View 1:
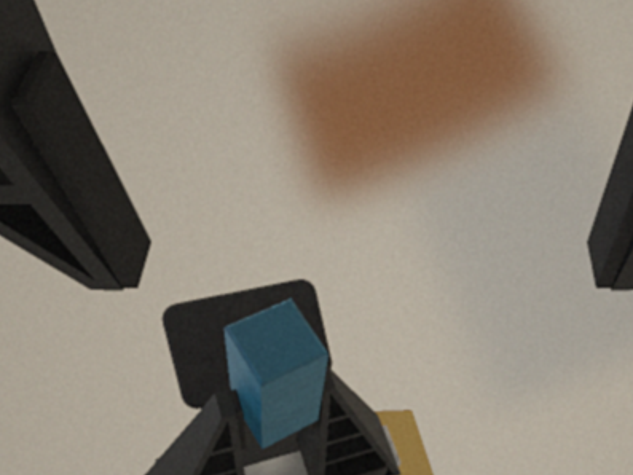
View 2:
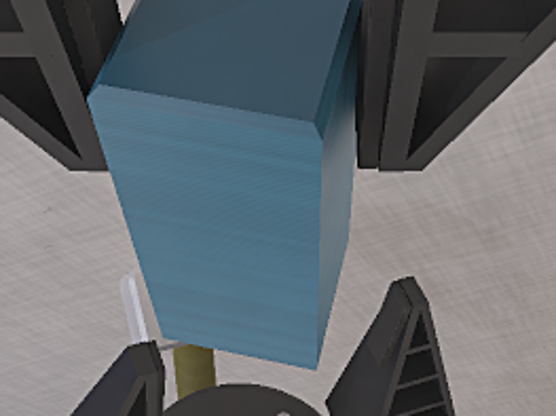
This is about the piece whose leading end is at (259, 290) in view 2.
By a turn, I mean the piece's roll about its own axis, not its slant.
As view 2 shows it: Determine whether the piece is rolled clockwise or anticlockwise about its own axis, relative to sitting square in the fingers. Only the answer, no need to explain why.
clockwise
